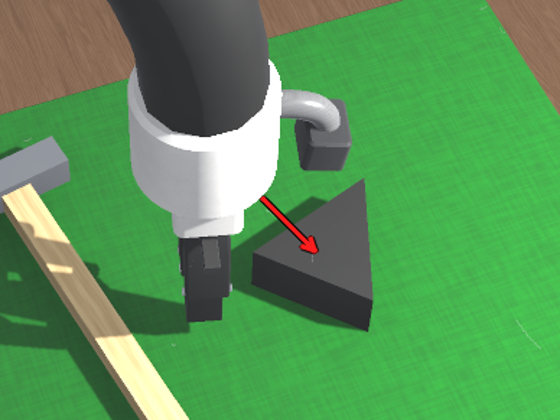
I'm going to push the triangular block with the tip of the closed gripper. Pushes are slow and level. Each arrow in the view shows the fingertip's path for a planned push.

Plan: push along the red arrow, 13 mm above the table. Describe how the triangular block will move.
It slides along with almost no turn.
